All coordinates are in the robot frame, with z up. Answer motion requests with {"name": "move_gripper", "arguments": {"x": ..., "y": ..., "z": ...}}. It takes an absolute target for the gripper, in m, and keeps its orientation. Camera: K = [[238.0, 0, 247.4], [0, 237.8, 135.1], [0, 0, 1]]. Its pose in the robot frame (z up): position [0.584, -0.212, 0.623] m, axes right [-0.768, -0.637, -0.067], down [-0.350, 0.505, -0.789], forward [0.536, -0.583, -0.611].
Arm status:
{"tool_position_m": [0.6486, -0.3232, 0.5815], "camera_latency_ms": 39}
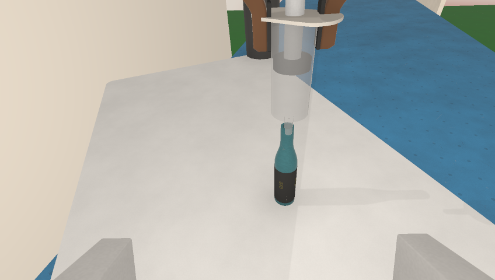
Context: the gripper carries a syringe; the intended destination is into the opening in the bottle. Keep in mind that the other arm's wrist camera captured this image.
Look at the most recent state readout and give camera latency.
39 ms
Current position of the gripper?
[0.6486, -0.3232, 0.5815]
